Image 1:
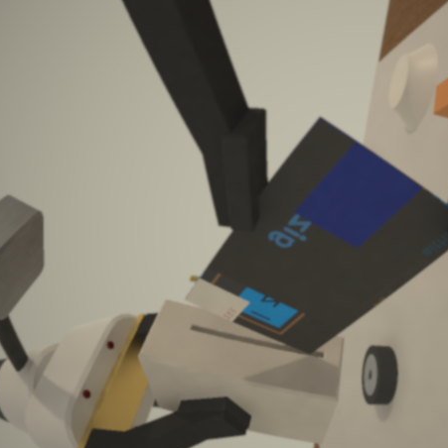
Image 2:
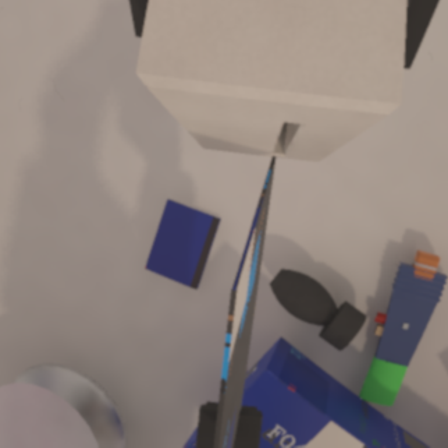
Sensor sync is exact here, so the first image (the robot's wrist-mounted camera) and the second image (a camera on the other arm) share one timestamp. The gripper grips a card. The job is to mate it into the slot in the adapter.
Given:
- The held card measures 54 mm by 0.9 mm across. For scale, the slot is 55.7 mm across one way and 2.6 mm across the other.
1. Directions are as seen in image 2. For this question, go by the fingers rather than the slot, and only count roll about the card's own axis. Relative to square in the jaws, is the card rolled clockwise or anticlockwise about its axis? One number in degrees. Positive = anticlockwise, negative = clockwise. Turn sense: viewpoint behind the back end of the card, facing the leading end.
5

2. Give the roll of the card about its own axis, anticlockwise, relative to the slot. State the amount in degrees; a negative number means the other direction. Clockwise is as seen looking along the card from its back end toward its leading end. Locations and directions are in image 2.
5

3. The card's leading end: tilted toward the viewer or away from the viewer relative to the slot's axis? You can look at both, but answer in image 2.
toward

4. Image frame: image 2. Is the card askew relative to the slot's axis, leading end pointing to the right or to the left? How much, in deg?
1° right

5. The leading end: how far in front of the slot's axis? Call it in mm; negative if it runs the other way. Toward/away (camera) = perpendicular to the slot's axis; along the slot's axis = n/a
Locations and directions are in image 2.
1.9
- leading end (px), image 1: (250, 328)
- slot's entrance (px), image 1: (256, 341)
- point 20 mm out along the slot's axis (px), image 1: (257, 311)
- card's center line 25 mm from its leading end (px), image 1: (283, 297)
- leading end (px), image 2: (258, 207)
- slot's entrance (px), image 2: (283, 143)
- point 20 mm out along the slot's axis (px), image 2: (272, 247)
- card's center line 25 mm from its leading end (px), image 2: (245, 312)
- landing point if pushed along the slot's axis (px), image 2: (266, 140)
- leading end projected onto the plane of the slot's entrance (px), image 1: (250, 347)

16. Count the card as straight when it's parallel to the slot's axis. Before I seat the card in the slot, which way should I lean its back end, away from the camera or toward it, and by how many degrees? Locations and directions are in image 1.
Away from the camera, by 7 degrees.
